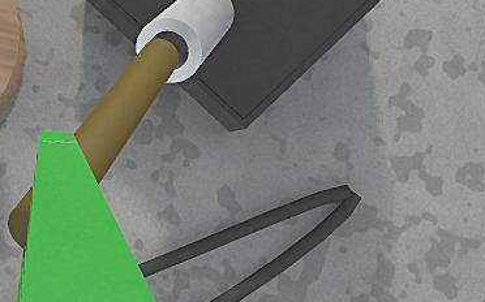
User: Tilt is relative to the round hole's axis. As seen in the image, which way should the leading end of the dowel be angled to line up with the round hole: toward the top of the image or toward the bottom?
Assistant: bottom

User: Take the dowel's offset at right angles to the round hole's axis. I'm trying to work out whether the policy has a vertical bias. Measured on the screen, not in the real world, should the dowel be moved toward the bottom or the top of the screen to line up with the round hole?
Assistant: Bottom

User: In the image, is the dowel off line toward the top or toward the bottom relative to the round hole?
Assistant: Toward the top

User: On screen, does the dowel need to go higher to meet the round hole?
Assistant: No
